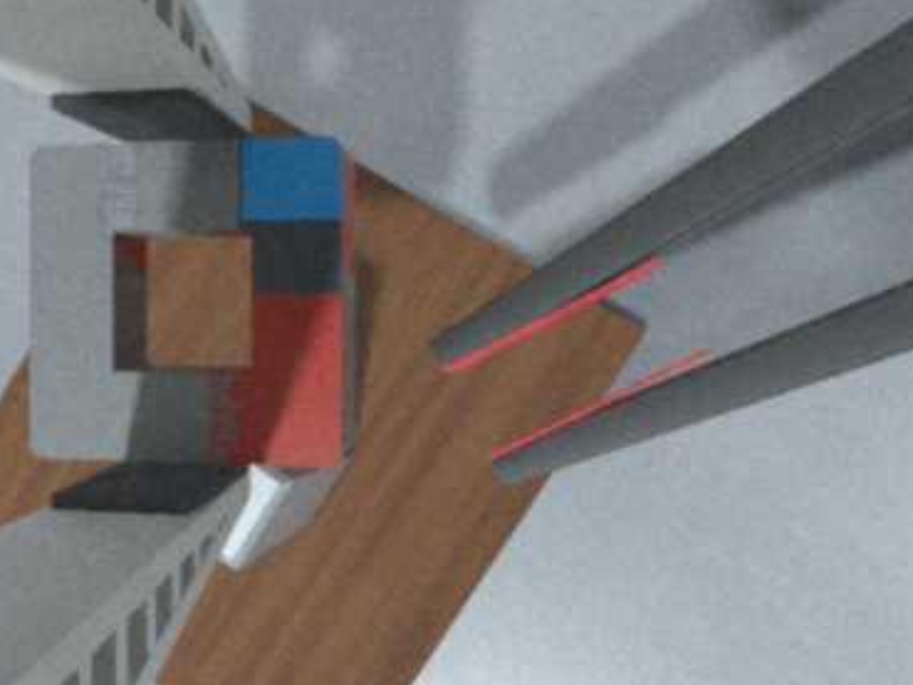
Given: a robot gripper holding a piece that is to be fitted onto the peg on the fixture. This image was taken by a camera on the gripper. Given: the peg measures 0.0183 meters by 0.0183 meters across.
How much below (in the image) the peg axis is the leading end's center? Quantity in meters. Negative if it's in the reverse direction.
-0.032

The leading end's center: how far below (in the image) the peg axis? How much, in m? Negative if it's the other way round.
-0.032

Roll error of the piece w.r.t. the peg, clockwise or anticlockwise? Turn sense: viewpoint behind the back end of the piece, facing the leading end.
anticlockwise

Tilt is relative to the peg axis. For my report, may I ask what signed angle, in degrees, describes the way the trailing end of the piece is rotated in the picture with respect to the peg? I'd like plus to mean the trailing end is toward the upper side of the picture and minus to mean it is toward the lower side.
-3°

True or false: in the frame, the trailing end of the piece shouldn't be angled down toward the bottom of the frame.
True

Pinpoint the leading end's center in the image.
[209, 301]

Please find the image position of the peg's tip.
[218, 495]

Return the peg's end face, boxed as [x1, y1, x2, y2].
[158, 432, 279, 559]

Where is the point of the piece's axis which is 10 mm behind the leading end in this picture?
[195, 301]

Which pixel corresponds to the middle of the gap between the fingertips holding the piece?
[194, 301]

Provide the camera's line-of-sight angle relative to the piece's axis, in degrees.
13

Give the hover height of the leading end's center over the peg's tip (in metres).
0.013

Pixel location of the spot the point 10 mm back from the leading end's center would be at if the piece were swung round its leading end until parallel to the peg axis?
[192, 297]

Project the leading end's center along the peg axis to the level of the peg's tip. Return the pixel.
[230, 306]
